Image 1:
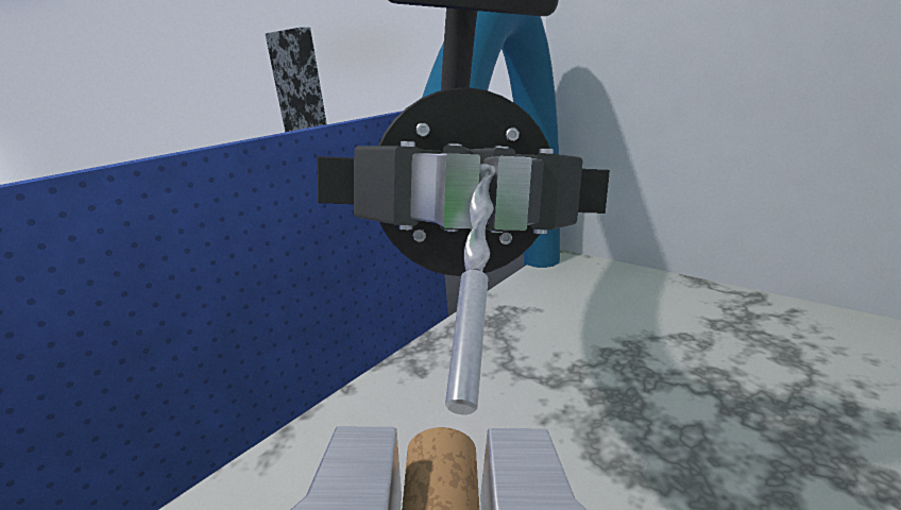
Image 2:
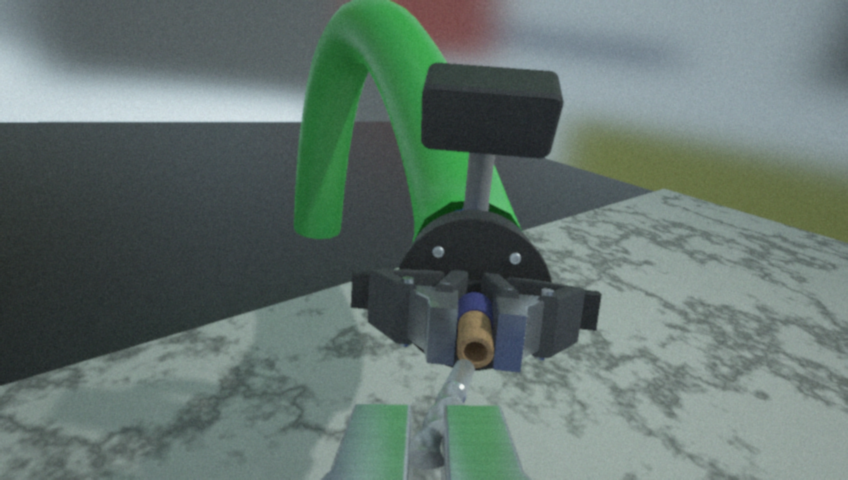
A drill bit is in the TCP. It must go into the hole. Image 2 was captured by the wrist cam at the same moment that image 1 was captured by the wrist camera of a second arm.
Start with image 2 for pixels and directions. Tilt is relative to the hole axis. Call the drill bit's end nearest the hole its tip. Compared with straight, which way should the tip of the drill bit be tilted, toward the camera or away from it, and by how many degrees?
Toward the camera, 22°
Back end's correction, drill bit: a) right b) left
a
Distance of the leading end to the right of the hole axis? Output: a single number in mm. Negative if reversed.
-3.7
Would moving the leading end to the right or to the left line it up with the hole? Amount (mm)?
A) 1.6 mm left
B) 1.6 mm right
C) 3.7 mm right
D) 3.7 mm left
C
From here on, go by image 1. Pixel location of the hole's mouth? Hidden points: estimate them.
x=441, y=449
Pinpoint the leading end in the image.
x=460, y=409
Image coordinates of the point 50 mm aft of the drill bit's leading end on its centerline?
x=479, y=226
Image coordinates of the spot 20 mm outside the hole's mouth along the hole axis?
x=443, y=372
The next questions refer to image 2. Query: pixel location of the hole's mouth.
x=475, y=352
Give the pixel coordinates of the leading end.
x=464, y=369
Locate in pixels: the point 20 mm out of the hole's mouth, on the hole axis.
x=476, y=388
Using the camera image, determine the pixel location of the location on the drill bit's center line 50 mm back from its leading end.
x=444, y=415
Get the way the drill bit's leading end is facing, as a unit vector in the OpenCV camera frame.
[0.17, 0.09, 0.98]
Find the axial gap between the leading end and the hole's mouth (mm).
9.9 mm
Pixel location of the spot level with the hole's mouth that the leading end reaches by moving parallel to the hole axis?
x=464, y=352
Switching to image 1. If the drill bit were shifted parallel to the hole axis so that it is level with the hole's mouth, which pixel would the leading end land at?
x=462, y=451
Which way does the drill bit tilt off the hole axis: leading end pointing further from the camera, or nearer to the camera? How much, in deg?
Further, 21°
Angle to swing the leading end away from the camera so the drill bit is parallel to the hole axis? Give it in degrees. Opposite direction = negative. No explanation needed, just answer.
-21
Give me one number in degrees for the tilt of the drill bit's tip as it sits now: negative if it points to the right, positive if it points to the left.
+7°
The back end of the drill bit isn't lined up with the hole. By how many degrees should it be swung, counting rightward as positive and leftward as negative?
-7°
